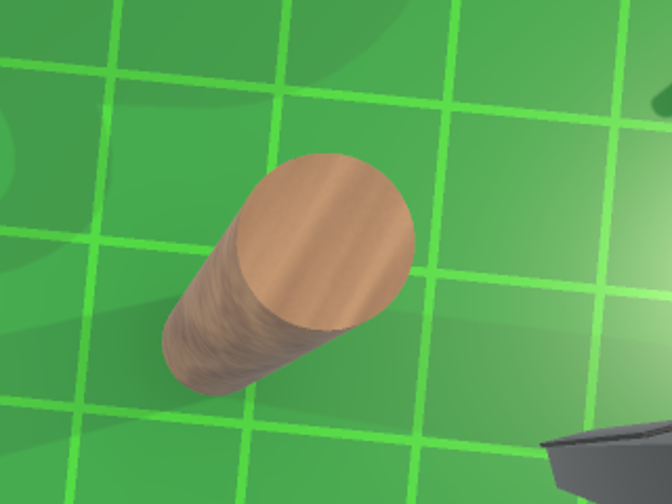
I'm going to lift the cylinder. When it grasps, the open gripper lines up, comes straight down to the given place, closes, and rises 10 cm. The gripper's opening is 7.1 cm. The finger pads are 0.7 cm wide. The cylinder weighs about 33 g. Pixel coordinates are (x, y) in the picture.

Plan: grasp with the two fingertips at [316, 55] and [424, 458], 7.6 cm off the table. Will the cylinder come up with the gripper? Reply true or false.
false
